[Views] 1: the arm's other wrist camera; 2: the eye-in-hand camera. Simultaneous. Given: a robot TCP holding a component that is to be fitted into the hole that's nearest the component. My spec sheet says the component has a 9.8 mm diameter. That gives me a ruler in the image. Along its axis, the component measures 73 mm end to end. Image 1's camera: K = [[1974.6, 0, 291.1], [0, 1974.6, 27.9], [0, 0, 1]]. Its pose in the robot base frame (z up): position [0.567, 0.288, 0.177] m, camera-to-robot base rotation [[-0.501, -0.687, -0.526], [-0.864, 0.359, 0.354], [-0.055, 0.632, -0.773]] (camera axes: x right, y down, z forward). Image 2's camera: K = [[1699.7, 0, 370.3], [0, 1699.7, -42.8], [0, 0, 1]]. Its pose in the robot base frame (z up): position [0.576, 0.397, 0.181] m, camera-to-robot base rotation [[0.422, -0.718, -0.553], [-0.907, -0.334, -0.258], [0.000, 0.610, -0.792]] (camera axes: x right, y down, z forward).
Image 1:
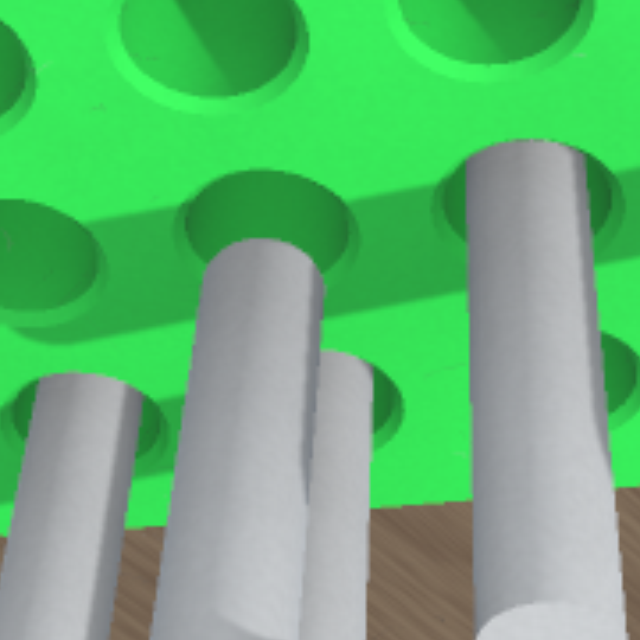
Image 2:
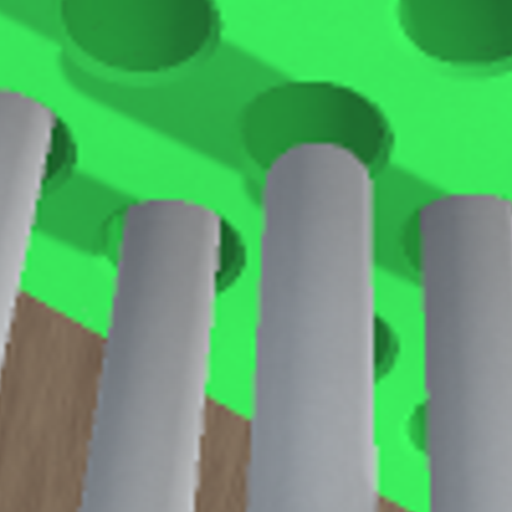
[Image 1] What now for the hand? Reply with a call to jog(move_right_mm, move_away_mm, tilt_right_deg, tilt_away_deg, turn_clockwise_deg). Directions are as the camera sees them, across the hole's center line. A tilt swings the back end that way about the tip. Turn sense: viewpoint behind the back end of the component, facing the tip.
jog(-0.1, 0.7, 1, 1, 0)

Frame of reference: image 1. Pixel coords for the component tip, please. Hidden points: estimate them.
[264, 278]

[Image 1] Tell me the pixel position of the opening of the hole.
[266, 238]

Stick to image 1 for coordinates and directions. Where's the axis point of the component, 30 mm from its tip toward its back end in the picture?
[229, 590]

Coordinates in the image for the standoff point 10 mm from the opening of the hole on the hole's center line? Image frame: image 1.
[258, 328]

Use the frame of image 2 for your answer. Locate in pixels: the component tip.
[318, 178]

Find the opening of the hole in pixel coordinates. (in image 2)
[312, 141]

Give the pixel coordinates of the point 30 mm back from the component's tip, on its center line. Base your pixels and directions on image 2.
[313, 440]

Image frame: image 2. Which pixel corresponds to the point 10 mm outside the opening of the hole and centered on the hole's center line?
[309, 217]

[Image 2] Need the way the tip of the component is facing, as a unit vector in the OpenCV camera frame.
[-0.01, -0.59, 0.81]

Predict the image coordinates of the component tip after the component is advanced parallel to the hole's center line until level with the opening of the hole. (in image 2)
[319, 139]

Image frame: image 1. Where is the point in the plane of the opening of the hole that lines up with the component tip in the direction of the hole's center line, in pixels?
[268, 232]
